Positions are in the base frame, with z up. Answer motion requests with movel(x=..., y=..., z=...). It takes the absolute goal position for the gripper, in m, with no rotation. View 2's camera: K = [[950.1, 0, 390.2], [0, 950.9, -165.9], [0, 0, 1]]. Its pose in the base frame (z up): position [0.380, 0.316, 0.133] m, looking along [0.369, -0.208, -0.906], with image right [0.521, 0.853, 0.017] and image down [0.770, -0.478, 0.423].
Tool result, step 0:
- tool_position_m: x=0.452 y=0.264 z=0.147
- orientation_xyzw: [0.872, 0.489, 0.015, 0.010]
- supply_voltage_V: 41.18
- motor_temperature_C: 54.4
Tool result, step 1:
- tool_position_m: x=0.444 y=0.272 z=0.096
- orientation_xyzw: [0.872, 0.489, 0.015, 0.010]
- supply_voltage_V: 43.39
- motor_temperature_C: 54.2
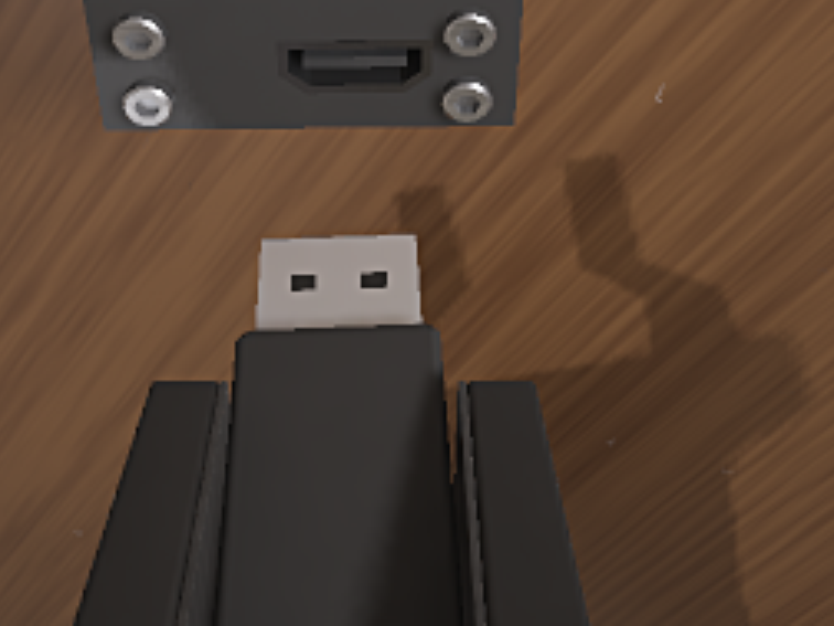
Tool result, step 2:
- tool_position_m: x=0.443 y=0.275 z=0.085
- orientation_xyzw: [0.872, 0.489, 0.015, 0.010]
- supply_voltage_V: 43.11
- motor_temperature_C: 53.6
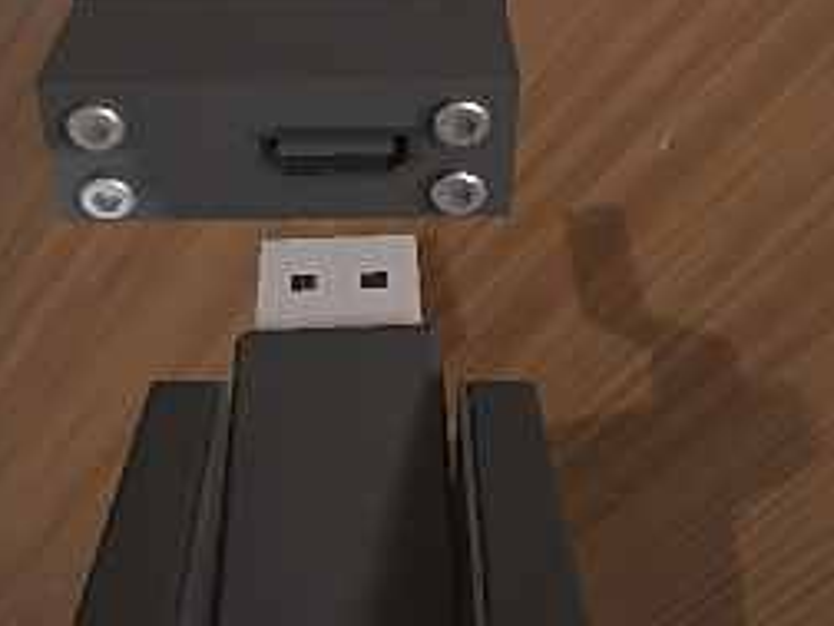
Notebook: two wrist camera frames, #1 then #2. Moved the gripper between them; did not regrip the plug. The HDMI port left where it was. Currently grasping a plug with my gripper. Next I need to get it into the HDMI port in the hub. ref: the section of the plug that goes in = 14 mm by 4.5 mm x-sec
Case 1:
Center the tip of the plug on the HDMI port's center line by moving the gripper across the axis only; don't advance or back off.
movel(x=0.439, y=0.277, z=0.085)
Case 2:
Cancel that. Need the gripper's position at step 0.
x=0.452 y=0.264 z=0.147
